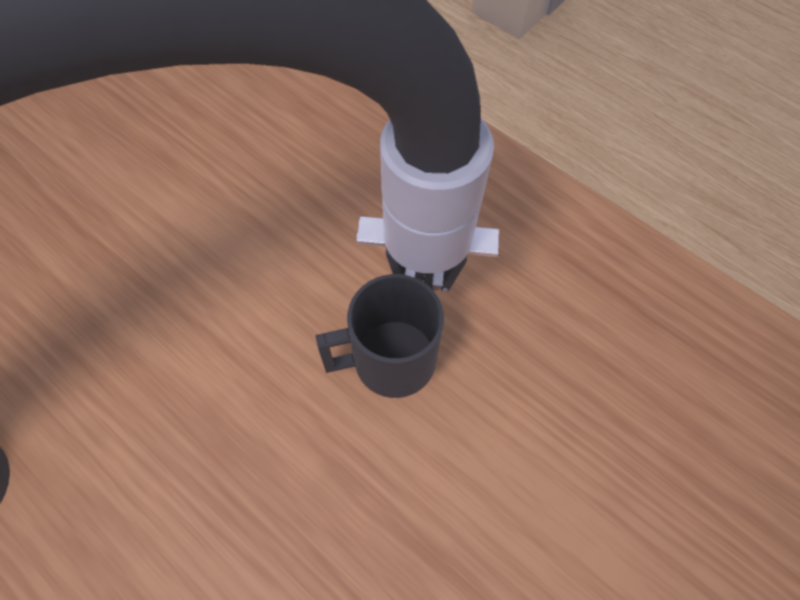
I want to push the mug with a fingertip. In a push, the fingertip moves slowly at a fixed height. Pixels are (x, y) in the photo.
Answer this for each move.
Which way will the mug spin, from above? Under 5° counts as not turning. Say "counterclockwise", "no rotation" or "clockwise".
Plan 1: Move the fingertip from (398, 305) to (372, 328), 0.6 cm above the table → counterclockwise
